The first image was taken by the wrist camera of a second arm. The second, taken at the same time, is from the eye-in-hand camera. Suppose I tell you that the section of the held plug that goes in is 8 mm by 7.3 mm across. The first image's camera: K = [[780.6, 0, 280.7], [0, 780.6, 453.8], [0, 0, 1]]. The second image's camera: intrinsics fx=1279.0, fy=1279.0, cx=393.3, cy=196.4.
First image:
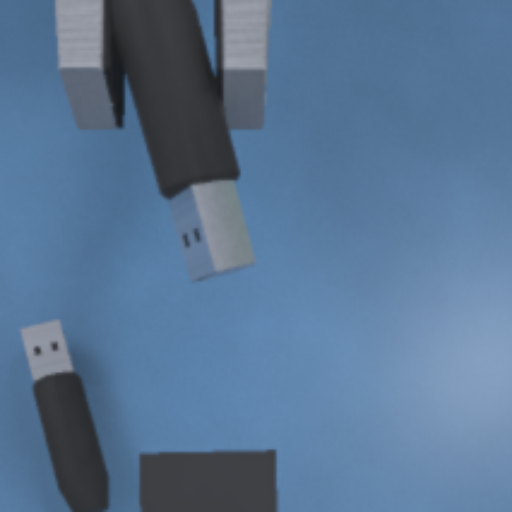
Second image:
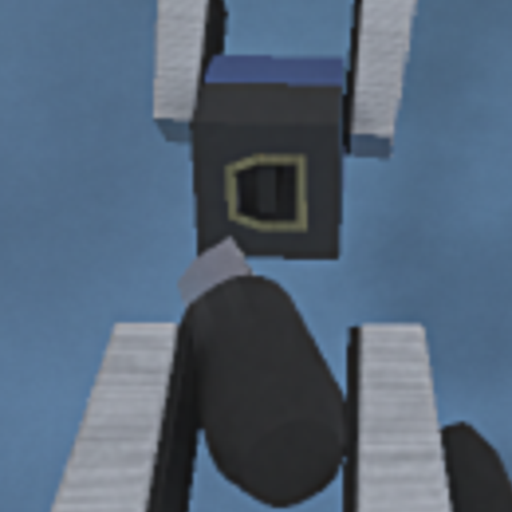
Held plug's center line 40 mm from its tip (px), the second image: [292, 461]
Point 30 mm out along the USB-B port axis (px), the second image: [243, 323]
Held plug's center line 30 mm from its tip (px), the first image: [163, 53]
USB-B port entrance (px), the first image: [210, 452]
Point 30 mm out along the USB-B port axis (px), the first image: [205, 244]

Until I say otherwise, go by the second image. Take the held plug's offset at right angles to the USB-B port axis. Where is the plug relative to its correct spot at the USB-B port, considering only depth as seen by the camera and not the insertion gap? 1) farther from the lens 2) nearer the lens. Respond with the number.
2

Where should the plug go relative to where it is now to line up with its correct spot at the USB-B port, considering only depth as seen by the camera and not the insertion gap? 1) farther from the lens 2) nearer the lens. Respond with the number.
1
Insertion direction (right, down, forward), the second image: [-0.01, -0.45, 0.89]
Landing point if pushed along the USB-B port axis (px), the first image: [229, 451]
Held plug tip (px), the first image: [225, 273]

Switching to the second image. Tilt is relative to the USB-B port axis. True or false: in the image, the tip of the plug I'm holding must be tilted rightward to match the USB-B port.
True

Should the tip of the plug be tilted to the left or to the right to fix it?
The tip should be tilted to the right.

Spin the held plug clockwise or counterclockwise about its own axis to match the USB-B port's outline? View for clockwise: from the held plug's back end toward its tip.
Clockwise

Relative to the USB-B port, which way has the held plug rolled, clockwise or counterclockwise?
Counterclockwise
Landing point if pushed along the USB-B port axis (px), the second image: [243, 179]

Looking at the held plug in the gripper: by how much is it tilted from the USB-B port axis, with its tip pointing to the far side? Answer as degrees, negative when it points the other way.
13

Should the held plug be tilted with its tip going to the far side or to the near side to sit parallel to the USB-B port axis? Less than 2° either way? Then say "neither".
Near side
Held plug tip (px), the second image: [220, 284]
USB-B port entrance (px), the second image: [266, 192]
